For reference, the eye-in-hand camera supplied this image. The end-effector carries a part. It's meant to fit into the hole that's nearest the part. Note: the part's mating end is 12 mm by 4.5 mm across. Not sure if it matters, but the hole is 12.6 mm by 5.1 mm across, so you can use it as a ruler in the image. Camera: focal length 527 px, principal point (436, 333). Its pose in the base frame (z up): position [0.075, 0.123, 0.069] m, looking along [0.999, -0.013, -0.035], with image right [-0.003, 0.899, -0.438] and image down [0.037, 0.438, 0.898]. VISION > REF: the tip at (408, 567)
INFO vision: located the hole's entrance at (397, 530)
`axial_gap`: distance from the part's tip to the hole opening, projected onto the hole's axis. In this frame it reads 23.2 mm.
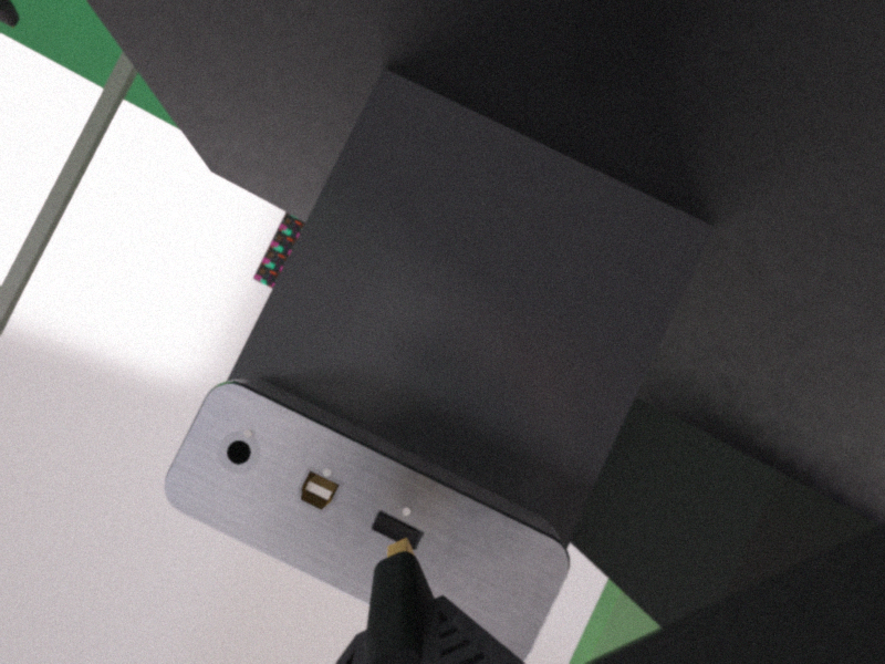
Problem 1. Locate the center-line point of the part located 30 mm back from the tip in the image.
(409, 656)

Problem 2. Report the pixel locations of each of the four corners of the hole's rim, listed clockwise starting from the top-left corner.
(379, 510), (424, 532), (415, 550), (370, 528)

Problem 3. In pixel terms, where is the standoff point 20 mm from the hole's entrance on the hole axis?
(390, 561)

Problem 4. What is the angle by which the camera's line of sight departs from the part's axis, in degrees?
25 deg

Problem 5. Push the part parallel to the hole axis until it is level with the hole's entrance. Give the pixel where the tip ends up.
(413, 530)

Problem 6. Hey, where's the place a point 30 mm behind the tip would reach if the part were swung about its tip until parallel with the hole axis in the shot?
(398, 646)

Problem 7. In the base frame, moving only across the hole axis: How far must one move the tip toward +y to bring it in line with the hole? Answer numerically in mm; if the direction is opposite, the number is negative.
-4

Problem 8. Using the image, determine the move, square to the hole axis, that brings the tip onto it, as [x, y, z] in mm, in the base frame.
[0.0, -3.5, 1.8]

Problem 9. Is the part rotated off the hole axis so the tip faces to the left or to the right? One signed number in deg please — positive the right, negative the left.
-4

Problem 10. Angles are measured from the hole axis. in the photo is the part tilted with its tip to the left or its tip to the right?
left

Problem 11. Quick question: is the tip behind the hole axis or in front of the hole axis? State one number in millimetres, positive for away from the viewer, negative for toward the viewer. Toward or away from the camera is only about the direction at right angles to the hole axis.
-1

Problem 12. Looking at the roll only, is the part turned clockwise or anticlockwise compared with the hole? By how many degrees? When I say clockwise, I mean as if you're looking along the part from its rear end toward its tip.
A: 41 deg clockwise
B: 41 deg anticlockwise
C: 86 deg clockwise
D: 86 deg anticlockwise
A

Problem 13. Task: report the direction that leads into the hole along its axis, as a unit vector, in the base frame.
[1.00, 0.00, 0.00]

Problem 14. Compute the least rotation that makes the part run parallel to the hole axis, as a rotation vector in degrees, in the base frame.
[0, -1, 4]

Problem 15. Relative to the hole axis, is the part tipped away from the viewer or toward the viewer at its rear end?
Away

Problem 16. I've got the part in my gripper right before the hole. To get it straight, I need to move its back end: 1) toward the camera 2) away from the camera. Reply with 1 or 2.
1
